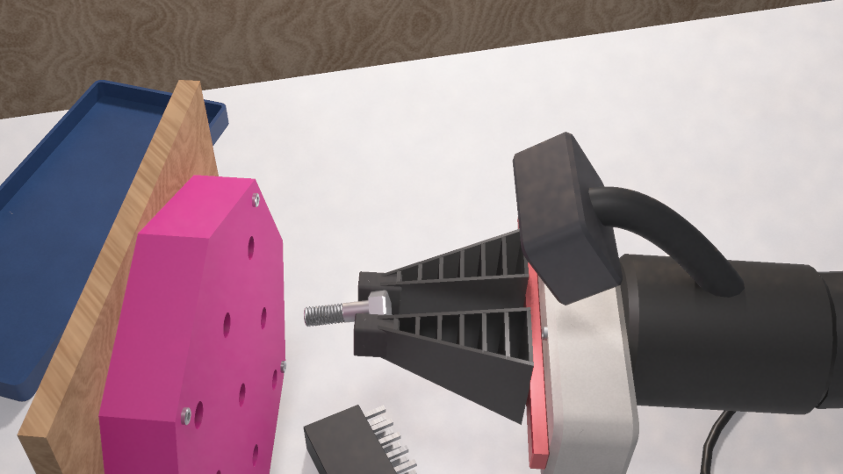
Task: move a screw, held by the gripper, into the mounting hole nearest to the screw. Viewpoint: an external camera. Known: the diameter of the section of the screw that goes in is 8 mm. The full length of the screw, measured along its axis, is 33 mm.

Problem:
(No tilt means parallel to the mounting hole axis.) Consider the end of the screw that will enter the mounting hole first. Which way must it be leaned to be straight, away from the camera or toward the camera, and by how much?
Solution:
Toward the camera, 6°

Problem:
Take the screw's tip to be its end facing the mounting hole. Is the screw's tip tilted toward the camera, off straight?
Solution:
No.

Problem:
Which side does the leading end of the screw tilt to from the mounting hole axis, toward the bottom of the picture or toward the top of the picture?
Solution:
Down

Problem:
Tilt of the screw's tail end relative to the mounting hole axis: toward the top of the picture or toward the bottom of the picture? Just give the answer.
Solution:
Up

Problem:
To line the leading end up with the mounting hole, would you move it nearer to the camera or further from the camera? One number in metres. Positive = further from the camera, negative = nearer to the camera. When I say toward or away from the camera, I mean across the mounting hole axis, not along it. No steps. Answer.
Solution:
-0.0015
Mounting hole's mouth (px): (263, 318)
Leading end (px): (306, 317)
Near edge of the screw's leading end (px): (303, 316)
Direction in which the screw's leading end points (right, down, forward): [-0.98, 0.12, 0.16]
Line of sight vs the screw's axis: 74°
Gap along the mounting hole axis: 0.0165 m
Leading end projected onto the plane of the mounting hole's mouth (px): (264, 314)
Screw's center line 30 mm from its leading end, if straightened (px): (382, 322)
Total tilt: 11°
